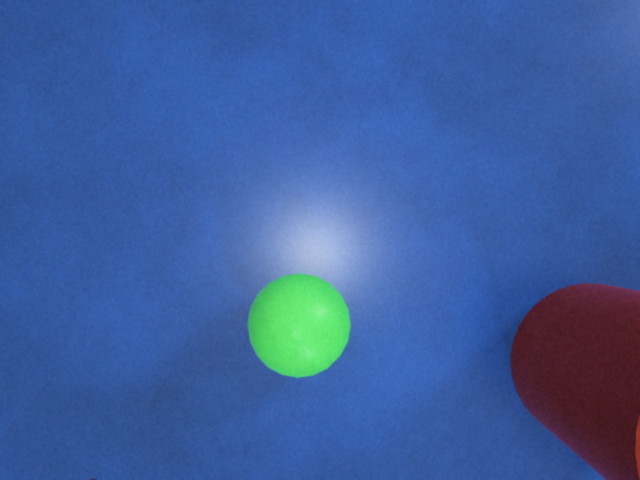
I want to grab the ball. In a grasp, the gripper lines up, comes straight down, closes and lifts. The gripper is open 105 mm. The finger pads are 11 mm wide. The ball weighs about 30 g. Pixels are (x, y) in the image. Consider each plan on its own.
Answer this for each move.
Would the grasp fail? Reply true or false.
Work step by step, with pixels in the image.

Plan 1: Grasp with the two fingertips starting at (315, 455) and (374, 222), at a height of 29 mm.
Way in: clear.
The fingers overlap it by 11 mm from their tips.
They meet a corner or a slope.
That's too steep for friction to hold.
Answer: true

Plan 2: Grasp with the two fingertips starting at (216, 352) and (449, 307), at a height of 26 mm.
Way in: clear.
The fingers overlap it by 19 mm from their tips.
Width at the pads: 43 mm
Once gripped, the pads press on it about 10° from head-on.
Weight: about 30 g
Center of mass: (299, 324), 5 mm horizontally from the middle of where it's gripped
The pads can hold that.
Answer: false

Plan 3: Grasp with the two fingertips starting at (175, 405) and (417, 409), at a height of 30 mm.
Way in: clear.
Between the pads: nothing. They close 8 mm to the side of it.
Answer: true

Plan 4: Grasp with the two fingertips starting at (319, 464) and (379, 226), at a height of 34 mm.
Way in: clear.
The fingers overlap it by 3 mm from their tips.
They only catch its edge, so the first finger pushes it aside.
Answer: true

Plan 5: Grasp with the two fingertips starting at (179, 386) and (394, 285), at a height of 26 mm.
Way in: clear.
The fingers overlap it by 19 mm from their tips.
Width at the pads: 43 mm
Once gripped, the pads press on it about 10° from head-on.
Weight: about 30 g
Center of mass: (299, 324), 2 mm horizontally from the middle of where it's gripped
The pads can hold that.
Answer: false

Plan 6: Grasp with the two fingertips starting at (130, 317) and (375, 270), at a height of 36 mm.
Way in: clear.
The fingers overlap it by 5 mm from their tips.
They only catch its edge, so the first finger pushes it aside.
Answer: true

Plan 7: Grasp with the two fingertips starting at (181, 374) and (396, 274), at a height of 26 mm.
Way in: clear.
The fingers overlap it by 19 mm from their tips.
Width at the pads: 43 mm
Once gripped, the pads press on it about 10° from head-on.
Weight: about 30 g
Center of mass: (299, 324), 2 mm horizontally from the middle of where it's gripped
The pads can hold that.
Answer: false

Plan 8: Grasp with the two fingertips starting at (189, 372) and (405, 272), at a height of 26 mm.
Way in: clear.
The fingers overlap it by 19 mm from their tips.
Width at the pads: 43 mm
Once gripped, the pads press on it about 10° from head-on.
Weight: about 30 g
Center of mass: (299, 324), 2 mm horizontally from the middle of where it's gripped
The pads can hold that.
Answer: false
